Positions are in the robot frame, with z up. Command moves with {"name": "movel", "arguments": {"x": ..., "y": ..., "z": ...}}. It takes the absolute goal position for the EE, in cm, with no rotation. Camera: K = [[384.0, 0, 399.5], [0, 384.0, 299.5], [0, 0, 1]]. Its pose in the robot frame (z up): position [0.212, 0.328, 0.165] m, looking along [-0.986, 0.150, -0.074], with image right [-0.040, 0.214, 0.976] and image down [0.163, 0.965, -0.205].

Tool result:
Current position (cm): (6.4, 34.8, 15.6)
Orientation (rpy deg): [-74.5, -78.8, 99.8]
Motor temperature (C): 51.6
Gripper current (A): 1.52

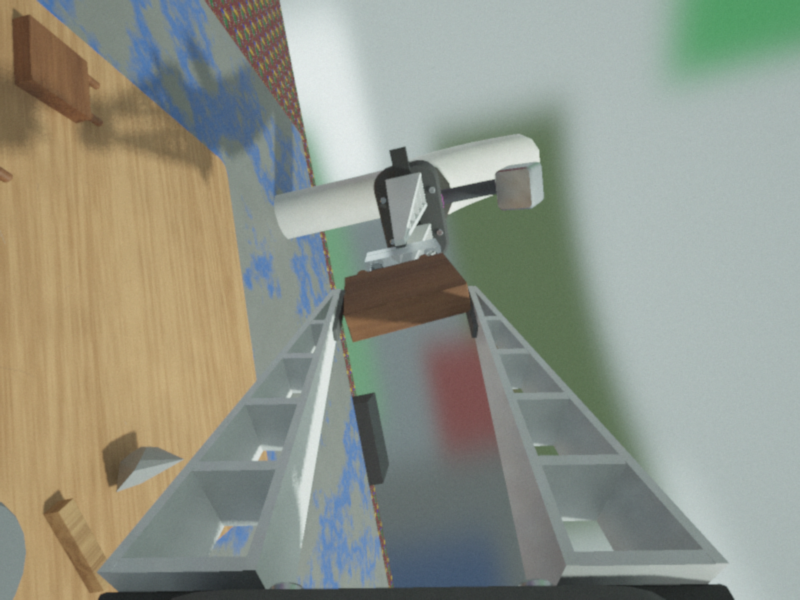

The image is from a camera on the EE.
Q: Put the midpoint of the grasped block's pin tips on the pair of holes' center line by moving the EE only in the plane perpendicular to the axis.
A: {"name": "movel", "arguments": {"x": 6.3, "y": 35.2, "z": 16.1}}
